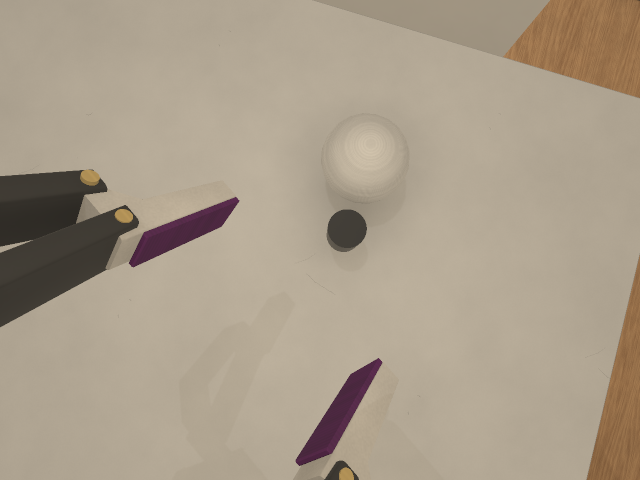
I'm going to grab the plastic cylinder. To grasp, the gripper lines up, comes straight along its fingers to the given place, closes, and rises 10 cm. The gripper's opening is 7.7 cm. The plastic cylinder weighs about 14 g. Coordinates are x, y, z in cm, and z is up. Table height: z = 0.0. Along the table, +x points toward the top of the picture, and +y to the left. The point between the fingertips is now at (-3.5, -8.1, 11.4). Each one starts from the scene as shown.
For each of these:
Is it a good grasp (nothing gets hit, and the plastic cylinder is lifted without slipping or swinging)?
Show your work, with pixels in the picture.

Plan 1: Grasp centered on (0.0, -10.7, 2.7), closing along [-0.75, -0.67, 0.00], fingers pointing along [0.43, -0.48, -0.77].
Open fingertips: (307, 183) and (389, 274)
Their height above the table: 2.7 cm
Way in: clear.
The fingers overlap it by 1.5 cm from their tips.
Width at the pads: 2.3 cm
Once gripped, the pads press on it head-on.
Weight: about 14 g
Center of mass: (345, 232)
The pads can hold that.
Answer: Yes

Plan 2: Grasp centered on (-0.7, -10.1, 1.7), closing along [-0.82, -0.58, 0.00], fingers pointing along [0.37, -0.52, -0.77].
Open fingertips: (303, 193) and (371, 288)
Their height above the table: 1.7 cm
Way in: clear.
The fingers overlap it by 1.7 cm from their tips.
Width at the pads: 2.2 cm
Once gripped, the pads press on it about 5° from head-on.
Weight: about 14 g
Center of mass: (345, 232)
The pads can hold that.
Answer: Yes

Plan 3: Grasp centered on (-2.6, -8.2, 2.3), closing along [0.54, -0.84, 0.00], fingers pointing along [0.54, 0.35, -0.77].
Open fingertips: (254, 302) and (357, 236)
Their height above the table: 2.3 cm
Way in: a finger hits the plastic cylinder at (363, 239).
Answer: No

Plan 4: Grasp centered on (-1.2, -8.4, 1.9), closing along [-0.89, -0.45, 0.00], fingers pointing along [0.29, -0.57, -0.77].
Open fingertips: (284, 196) and (338, 302)
Their height above the table: 1.9 cm
Way in: clear.
Between the pads: nothing. They close 0.9 cm to the side of it.
Answer: No

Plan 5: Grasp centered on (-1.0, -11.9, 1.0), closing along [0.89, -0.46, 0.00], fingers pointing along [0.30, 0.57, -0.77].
Open fingertips: (336, 297) and (388, 196)
Their height above the table: 1.0 cm
Way in: a finger hits the ball at (401, 182).
Answer: No
